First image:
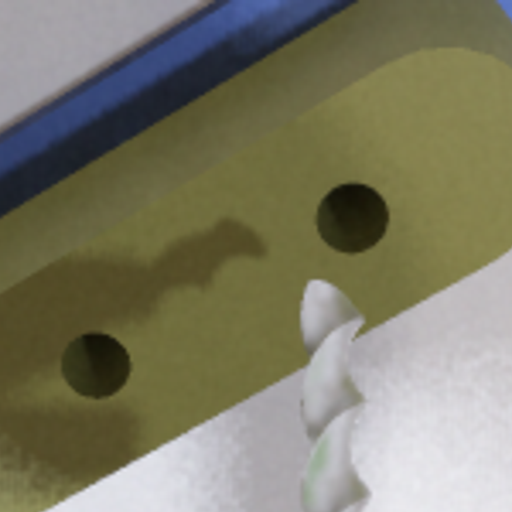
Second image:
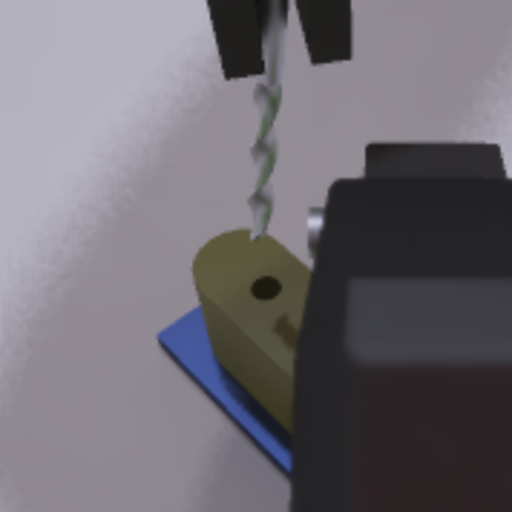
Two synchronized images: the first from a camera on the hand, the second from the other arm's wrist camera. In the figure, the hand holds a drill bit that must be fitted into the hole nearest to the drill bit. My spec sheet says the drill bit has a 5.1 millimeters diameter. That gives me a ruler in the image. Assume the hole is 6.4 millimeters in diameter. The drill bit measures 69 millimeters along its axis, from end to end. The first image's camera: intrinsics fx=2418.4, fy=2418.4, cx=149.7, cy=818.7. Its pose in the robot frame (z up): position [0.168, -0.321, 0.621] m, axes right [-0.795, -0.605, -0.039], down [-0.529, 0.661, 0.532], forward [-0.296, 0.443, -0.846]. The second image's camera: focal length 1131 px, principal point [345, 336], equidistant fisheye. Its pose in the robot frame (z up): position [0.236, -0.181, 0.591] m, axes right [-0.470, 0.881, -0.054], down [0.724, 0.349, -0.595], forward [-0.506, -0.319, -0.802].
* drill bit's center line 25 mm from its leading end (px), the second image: [264, 136]
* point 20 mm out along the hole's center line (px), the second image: [254, 222]
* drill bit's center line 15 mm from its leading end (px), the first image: [334, 396]
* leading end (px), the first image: [332, 301]
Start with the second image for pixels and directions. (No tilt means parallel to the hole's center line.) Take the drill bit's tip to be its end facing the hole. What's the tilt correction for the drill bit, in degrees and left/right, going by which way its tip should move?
9° right
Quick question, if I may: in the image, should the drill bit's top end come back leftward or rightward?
It should come back 9° leftward.
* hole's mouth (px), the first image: [352, 218]
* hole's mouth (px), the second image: [266, 288]
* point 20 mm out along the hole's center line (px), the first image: [360, 297]
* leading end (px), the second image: [259, 232]
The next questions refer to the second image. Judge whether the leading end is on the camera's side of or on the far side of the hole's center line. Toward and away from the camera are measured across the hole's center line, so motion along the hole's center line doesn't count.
camera's side
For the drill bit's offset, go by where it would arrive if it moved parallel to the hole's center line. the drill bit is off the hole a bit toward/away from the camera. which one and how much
toward, 2.3 mm
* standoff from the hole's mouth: 19.5 mm
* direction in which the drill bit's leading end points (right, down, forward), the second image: [-0.09, 0.61, 0.79]
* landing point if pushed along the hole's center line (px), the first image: [326, 223]
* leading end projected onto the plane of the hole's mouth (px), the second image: [269, 296]
